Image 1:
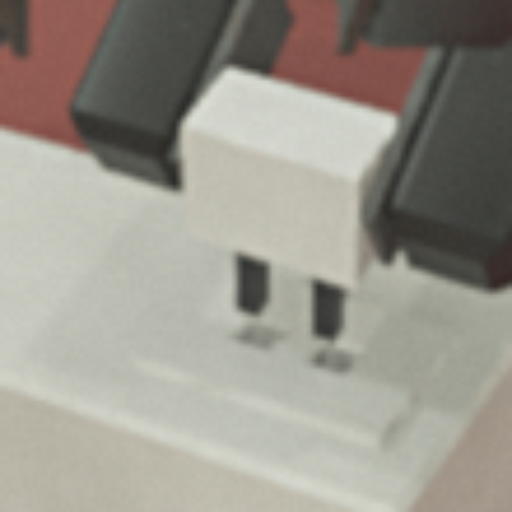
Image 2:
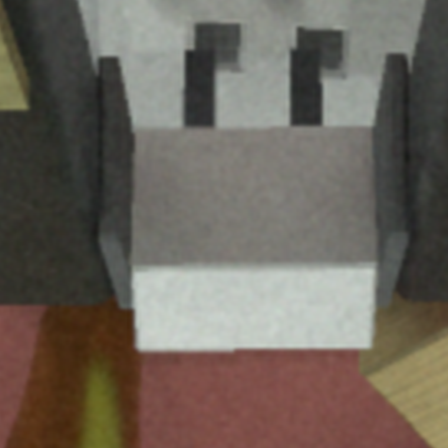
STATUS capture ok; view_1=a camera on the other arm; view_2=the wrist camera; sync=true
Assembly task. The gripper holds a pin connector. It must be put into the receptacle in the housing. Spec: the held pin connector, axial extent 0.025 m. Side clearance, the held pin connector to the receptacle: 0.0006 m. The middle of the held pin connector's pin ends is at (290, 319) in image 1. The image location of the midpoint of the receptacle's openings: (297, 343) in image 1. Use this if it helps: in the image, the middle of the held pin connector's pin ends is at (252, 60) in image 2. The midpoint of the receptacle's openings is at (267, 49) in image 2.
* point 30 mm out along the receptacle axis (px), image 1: (299, 71)
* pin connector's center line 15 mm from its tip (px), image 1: (290, 202)
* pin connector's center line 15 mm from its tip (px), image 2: (253, 207)
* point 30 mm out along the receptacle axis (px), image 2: (245, 315)
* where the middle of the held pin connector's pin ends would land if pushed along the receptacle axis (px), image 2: (254, 42)
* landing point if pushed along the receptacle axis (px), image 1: (290, 337)
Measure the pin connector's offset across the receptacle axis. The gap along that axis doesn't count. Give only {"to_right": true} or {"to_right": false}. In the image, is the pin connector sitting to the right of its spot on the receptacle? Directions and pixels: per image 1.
{"to_right": false}
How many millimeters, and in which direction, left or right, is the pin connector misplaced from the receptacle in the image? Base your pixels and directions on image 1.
0.7 mm, left
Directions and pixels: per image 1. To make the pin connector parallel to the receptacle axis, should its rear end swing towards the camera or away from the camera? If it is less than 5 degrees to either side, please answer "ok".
away
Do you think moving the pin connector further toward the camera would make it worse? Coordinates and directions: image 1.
No
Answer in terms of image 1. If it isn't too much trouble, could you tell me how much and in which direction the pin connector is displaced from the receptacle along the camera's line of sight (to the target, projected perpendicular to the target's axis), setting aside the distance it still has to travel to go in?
0.9 mm away from the camera
